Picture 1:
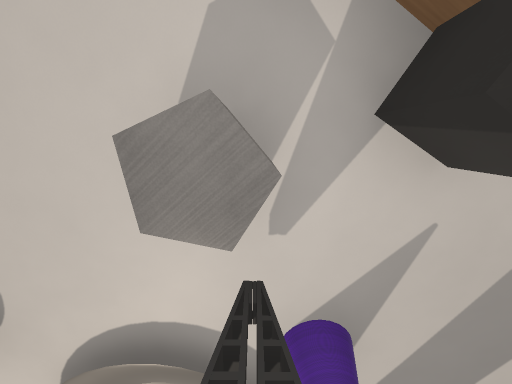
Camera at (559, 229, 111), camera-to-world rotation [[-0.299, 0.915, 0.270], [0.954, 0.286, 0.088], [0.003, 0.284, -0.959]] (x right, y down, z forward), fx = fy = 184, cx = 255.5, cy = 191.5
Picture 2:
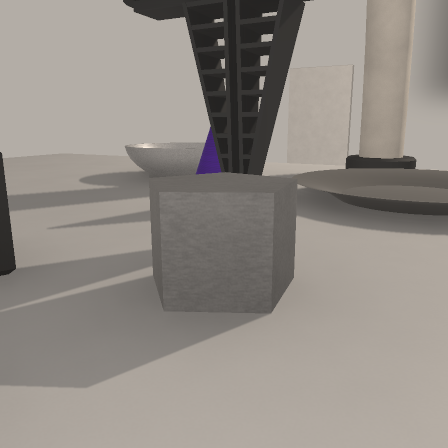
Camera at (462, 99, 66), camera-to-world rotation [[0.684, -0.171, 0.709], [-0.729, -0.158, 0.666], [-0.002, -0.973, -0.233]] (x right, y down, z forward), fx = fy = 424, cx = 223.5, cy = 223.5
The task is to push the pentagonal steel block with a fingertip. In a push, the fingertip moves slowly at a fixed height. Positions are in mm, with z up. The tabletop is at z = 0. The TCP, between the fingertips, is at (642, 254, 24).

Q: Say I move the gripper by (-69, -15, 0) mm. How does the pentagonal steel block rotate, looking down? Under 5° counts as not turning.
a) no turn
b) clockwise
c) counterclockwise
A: c

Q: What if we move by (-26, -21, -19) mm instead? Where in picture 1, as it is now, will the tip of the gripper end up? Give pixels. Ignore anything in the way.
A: (234, 227)
